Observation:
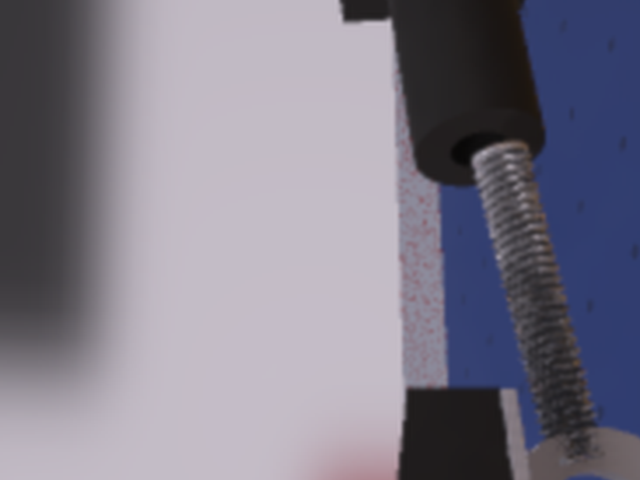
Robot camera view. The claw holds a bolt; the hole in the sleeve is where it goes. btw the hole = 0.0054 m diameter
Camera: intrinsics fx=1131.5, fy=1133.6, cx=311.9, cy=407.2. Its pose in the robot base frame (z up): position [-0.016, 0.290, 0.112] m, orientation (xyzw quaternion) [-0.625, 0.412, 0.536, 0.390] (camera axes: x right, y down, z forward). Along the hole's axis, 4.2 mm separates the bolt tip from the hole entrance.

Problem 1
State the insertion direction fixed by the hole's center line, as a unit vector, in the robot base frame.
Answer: [0.72, 0.69, 0.10]
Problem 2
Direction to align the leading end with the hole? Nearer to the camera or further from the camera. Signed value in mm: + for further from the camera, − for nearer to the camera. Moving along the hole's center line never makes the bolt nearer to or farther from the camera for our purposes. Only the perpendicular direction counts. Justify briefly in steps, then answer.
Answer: Leading end at [499, 153], hole at [479, 149]
Gap along the axis ≈ 4.2 mm
Pushed straight in, it lands at [491, 112]
Its miss has a component of 33.2 px nearer to the camera
Scale that way ≈ 6.48 px/mm
Offset = 33.2 / 6.48 = 5.1 mm
Answer: 5.1
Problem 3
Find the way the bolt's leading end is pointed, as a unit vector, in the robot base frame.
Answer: [0.82, 0.52, 0.23]
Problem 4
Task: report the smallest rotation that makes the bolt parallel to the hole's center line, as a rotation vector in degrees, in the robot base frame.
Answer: [-6, 5, 11]
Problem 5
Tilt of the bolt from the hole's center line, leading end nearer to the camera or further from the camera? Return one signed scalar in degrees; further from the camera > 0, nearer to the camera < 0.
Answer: -13
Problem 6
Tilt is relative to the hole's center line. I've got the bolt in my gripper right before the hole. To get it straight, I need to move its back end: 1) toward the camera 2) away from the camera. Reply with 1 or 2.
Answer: 1
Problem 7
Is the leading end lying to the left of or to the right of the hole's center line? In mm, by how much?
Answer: Right, 1.6 mm
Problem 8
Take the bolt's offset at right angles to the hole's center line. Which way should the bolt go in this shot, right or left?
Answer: It should go left.
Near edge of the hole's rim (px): [476, 132]
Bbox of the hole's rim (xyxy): [450, 131, 509, 166]
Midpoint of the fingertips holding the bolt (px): [594, 472]
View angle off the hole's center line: 57°
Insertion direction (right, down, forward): [-0.10, -0.92, 0.38]
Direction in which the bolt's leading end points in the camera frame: [-0.21, -0.96, 0.17]
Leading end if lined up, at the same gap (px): [486, 188]
